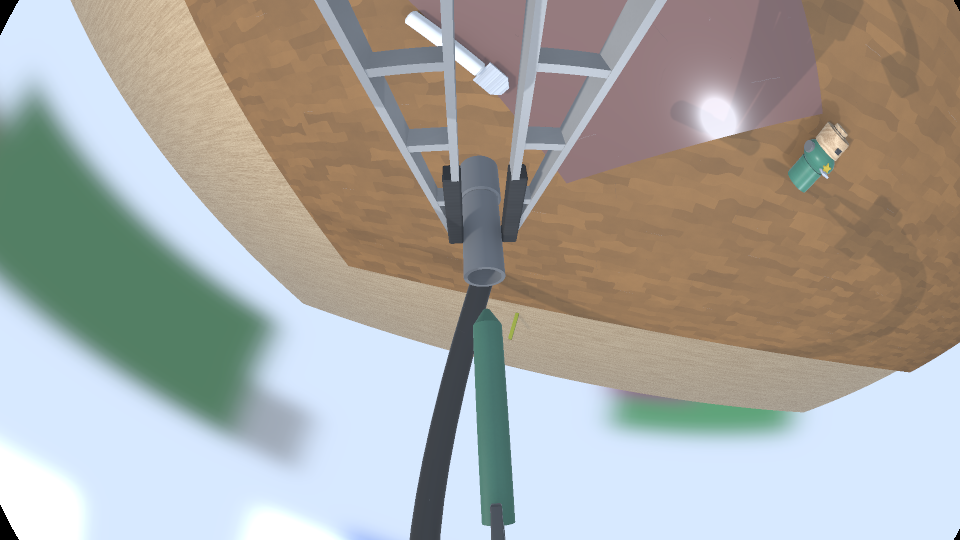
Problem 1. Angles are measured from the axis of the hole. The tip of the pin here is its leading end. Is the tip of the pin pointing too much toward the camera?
No
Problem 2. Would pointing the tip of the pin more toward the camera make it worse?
No
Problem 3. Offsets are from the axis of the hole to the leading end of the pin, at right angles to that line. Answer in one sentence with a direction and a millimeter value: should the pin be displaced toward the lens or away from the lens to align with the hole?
It should be displaced 5 mm toward the lens.
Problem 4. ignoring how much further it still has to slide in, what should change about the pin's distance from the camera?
make it closer
